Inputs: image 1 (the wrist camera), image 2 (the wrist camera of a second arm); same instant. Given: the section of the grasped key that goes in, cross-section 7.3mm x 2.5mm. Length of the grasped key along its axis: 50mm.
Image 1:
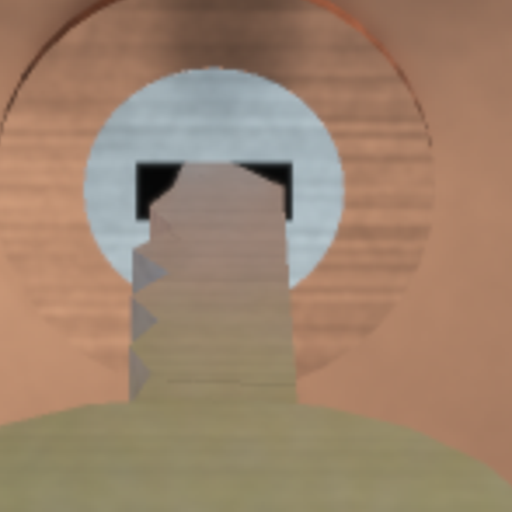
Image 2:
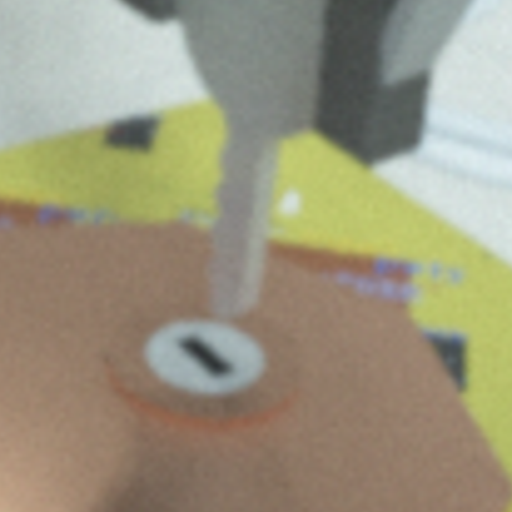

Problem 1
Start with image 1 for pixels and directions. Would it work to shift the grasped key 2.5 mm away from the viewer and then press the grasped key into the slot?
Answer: Yes. It's already straight, so go ahead.
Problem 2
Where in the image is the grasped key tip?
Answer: x=206, y=185
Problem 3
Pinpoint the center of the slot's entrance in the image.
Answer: x=213, y=191
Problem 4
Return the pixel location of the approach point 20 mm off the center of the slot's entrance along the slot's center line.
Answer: x=214, y=381
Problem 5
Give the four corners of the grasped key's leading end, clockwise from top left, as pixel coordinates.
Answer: x=184, y=161, x=229, y=161, x=228, y=209, x=184, y=208
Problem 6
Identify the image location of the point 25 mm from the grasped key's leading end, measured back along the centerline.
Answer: x=205, y=446
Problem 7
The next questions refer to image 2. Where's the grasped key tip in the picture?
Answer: x=225, y=312
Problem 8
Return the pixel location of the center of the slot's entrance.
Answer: x=204, y=356
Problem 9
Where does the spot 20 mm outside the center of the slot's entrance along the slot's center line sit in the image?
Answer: x=224, y=205
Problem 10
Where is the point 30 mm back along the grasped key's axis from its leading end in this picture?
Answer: x=258, y=72
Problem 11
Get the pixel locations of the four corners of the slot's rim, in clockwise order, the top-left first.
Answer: x=173, y=341, x=195, y=333, x=237, y=370, x=214, y=379
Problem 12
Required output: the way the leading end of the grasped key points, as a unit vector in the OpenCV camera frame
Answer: [-0.08, 0.82, 0.57]
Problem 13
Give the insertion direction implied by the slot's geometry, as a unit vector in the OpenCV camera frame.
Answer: [-0.08, 0.82, 0.57]
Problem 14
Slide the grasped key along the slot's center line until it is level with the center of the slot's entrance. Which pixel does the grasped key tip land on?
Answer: x=220, y=348
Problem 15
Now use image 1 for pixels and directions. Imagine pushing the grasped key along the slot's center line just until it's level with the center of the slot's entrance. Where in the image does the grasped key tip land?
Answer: x=206, y=144
